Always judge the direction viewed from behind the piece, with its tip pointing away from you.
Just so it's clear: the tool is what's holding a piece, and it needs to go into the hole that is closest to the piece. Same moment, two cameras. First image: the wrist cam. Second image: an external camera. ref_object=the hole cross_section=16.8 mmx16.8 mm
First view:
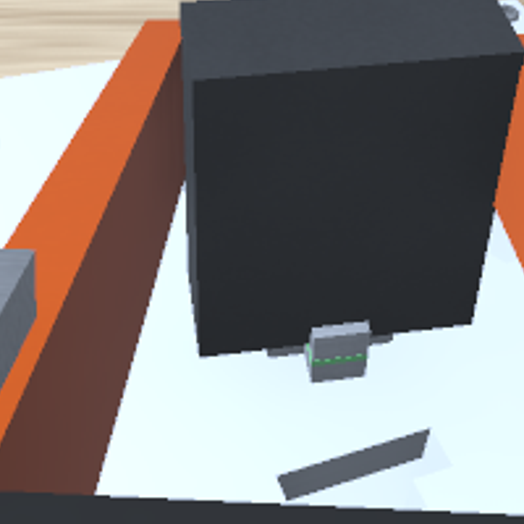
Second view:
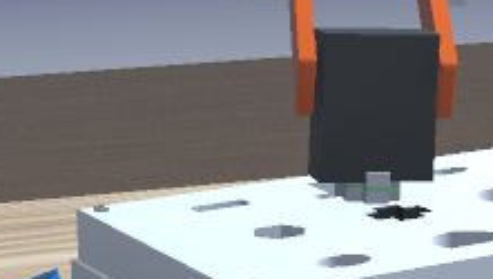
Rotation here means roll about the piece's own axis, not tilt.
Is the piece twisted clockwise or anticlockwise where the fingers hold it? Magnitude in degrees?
Anticlockwise, 11 degrees
